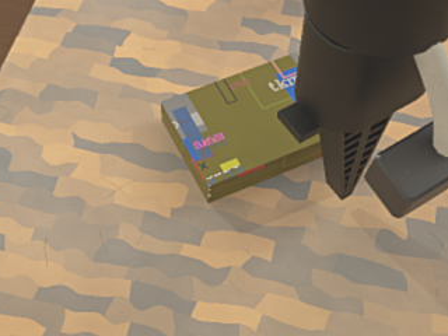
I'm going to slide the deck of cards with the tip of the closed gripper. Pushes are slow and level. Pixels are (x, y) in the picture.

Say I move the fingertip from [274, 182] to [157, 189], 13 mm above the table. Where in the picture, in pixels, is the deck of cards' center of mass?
[254, 124]

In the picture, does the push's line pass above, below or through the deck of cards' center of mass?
Below it

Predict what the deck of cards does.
It slides, and turns clockwise by about 15° (seen from above).
